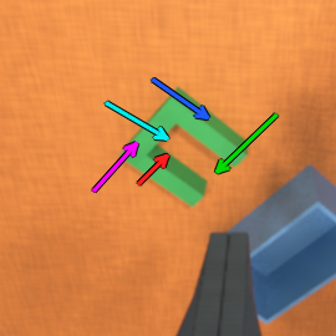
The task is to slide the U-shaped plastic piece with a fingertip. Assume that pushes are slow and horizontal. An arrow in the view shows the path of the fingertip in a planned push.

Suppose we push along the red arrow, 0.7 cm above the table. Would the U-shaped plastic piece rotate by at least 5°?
No.
